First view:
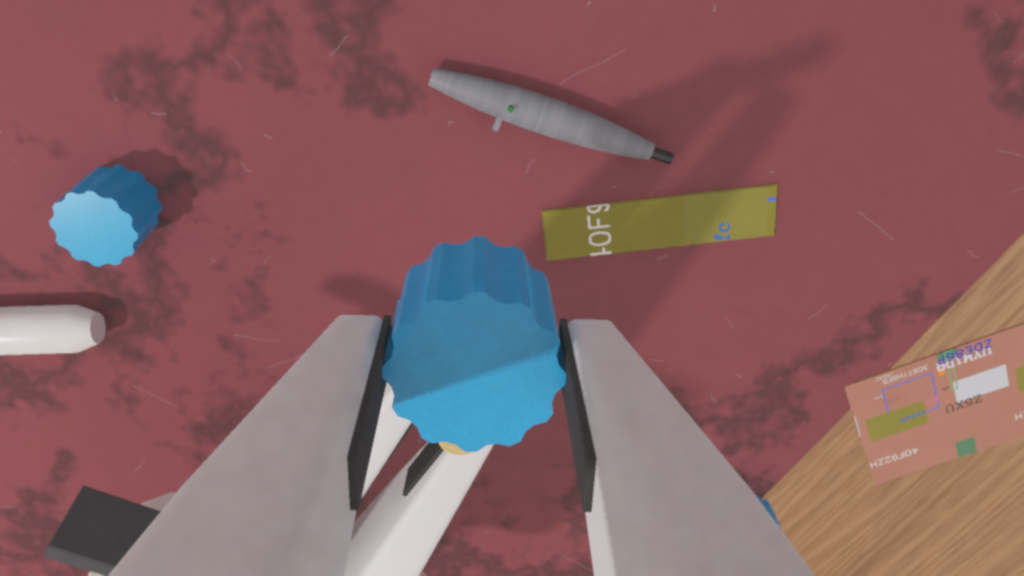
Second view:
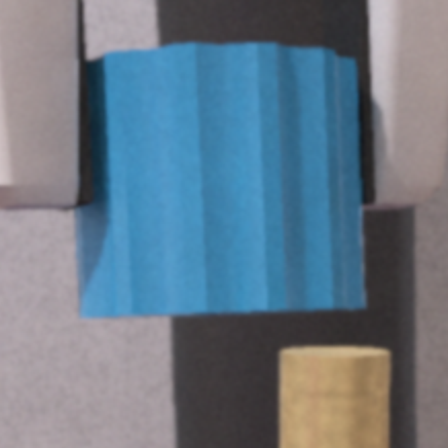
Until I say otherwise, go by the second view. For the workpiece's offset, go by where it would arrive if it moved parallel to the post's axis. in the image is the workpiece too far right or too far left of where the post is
too far left

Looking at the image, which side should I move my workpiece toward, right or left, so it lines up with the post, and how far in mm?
Right, 8.7 mm

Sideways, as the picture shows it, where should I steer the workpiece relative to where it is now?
Further right

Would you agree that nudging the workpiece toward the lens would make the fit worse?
No

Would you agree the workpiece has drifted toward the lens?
No

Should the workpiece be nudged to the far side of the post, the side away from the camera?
No

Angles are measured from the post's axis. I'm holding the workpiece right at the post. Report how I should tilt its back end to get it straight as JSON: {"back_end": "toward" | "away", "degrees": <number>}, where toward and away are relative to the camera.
{"back_end": "toward", "degrees": 4}

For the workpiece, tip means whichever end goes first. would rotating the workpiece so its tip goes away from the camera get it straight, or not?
yes

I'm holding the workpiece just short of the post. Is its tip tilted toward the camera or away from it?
Toward the camera.

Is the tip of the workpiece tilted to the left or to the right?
The tip is tilted to the right.
